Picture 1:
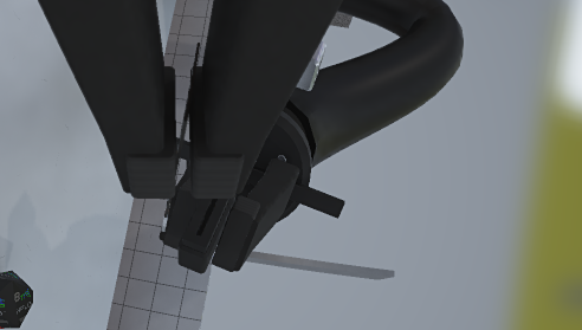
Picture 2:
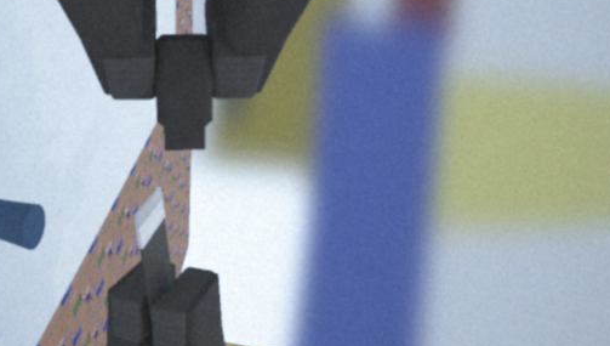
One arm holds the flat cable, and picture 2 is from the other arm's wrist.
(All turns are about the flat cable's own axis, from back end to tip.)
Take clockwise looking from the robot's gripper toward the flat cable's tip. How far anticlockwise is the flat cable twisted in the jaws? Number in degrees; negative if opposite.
-9.0
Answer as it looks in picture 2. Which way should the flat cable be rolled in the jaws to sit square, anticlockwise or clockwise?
clockwise
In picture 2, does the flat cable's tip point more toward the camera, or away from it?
toward
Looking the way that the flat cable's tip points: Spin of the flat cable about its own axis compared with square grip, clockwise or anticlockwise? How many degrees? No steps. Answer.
clockwise, 9.0°
